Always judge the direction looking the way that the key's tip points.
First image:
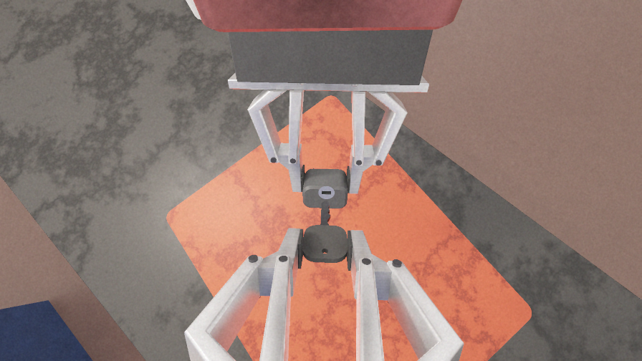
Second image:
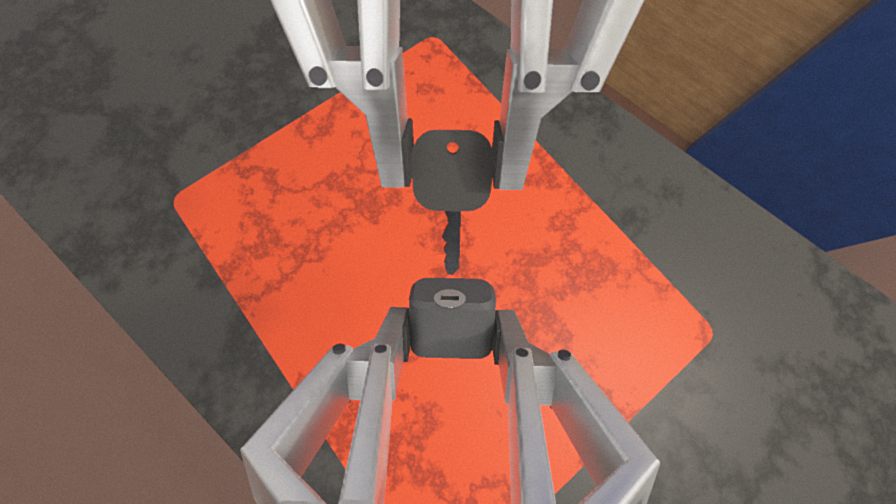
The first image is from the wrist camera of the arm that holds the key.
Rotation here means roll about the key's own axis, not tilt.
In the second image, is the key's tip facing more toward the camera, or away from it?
Away
